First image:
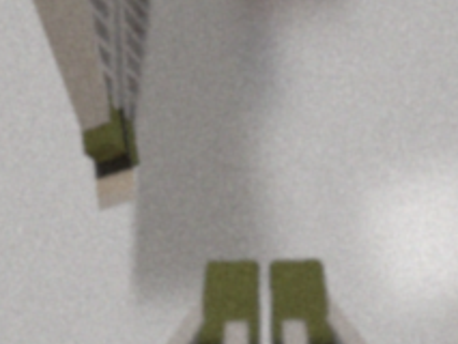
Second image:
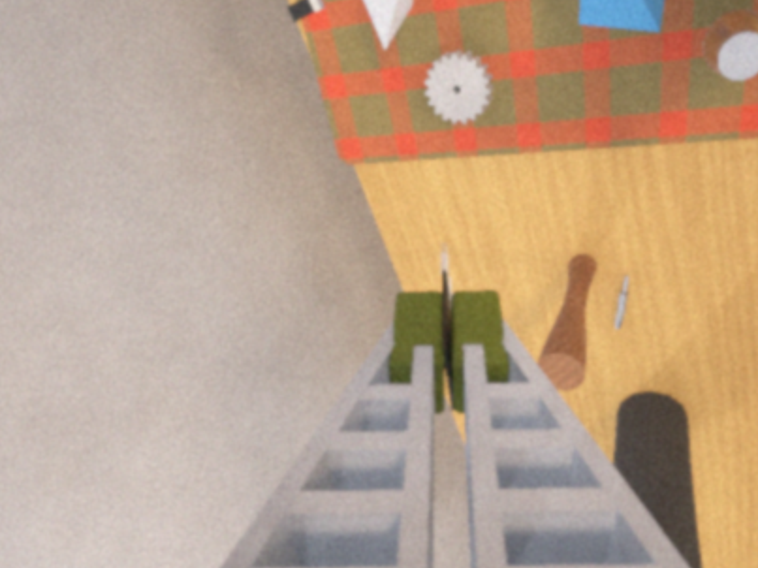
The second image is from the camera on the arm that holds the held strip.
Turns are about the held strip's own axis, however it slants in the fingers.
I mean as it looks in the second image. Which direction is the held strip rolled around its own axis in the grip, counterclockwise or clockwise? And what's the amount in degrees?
6 degrees counterclockwise

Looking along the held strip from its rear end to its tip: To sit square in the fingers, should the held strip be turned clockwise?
Yes

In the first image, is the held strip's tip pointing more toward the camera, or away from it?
Toward

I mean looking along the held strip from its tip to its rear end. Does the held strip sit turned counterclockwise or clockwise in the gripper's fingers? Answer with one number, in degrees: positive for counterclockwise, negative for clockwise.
-6

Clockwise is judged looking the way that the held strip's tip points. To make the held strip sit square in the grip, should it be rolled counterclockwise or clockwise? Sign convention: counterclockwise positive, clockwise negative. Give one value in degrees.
-6
